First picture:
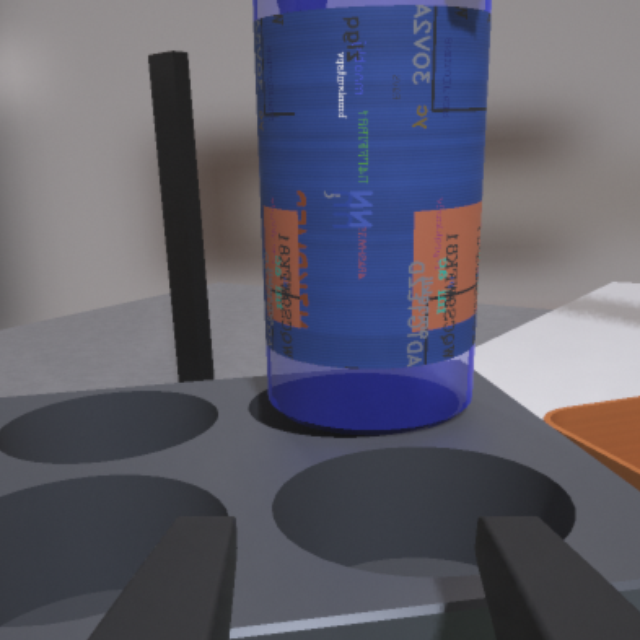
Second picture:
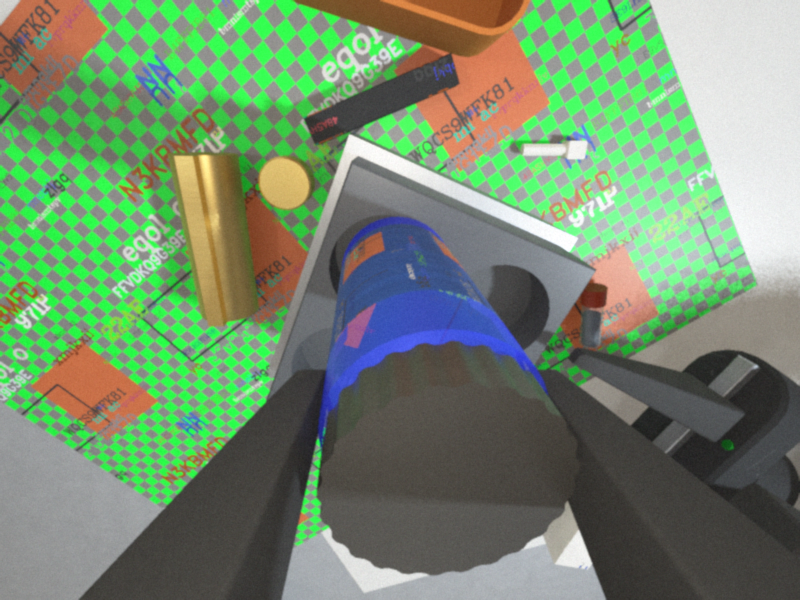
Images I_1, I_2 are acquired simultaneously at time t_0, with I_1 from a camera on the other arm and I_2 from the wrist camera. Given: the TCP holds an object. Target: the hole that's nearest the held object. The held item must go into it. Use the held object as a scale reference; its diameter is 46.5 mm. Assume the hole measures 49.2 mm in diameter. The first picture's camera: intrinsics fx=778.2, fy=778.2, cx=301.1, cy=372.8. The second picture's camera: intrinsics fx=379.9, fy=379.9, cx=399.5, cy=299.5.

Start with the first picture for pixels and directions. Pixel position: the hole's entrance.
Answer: (352, 401)
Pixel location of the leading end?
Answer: (368, 399)
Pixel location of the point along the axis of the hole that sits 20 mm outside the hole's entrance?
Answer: (350, 317)
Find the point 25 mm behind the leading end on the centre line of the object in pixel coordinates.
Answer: (369, 292)
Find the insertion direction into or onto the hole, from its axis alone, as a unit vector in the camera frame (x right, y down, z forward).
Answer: [0.05, 0.96, 0.27]
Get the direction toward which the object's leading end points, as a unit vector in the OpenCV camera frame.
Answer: [0.02, 0.95, 0.32]
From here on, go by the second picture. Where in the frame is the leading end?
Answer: (396, 269)
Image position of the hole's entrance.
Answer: (385, 271)
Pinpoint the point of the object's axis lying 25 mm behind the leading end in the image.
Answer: (401, 291)
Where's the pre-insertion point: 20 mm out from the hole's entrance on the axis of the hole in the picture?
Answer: (385, 288)
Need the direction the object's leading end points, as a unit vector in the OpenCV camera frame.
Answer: [-0.09, -0.40, 0.91]
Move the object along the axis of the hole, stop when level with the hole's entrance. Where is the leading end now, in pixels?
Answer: (396, 268)
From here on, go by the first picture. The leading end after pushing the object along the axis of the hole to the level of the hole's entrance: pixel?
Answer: (369, 404)
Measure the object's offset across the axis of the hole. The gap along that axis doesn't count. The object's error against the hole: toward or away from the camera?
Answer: Toward
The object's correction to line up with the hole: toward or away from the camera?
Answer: Away
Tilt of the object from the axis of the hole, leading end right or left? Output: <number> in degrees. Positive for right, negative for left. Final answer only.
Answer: -2
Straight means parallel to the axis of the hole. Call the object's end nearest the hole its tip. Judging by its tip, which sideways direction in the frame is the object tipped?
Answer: Left
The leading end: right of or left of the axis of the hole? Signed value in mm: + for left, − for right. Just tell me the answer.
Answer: -3.7
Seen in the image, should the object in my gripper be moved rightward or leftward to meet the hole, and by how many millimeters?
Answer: Leftward, 3.7 mm
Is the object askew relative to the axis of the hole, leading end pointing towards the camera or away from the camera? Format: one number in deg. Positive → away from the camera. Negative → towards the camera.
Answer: +3
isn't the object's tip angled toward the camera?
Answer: no
